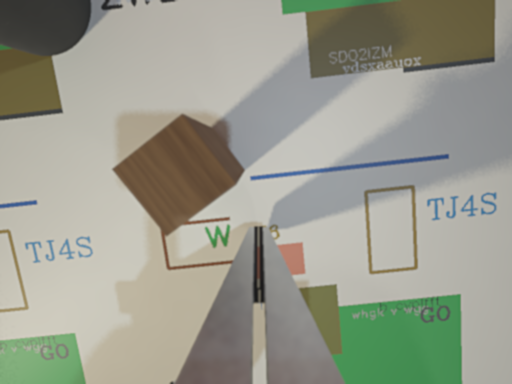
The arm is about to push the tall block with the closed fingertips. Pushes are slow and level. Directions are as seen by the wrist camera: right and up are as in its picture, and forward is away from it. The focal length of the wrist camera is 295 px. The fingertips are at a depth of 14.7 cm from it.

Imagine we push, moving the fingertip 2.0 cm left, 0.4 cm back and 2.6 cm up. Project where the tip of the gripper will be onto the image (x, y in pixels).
(217, 183)

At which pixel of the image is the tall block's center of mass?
(195, 169)

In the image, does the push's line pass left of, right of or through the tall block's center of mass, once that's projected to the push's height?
Through it

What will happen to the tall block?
It slides along with almost no turn.
